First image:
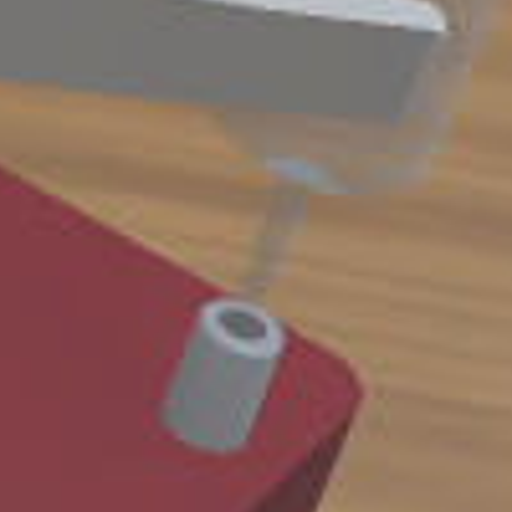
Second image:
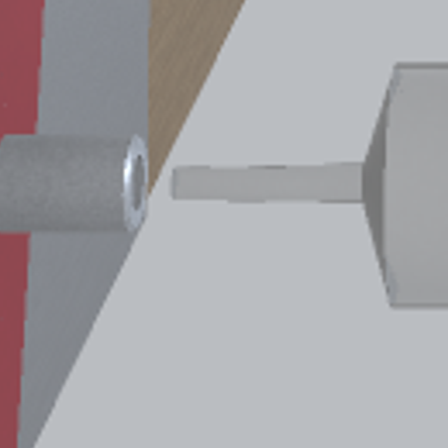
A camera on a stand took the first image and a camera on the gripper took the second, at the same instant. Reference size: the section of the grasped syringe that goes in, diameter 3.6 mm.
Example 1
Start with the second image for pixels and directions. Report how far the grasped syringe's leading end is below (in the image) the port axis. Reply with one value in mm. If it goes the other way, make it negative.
+0.1

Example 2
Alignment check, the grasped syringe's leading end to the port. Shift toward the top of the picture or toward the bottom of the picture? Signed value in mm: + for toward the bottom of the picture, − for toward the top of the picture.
-0.1

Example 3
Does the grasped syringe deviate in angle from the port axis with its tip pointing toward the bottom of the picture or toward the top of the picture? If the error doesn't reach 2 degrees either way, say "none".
none

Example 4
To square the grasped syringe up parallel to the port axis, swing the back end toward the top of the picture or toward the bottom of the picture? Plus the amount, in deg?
0 degrees
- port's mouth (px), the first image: [242, 324]
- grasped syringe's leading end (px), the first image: [251, 297]
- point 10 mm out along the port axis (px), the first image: [274, 244]
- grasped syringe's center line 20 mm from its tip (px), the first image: [315, 134]
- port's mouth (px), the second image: [138, 183]
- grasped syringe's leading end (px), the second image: [173, 183]
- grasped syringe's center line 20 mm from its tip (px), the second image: [385, 183]
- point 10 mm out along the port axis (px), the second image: [244, 183]
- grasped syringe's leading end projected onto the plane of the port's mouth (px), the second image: [137, 183]
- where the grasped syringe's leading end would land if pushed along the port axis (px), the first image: [241, 324]

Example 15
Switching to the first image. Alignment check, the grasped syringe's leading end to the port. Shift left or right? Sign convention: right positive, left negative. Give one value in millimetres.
+0.2
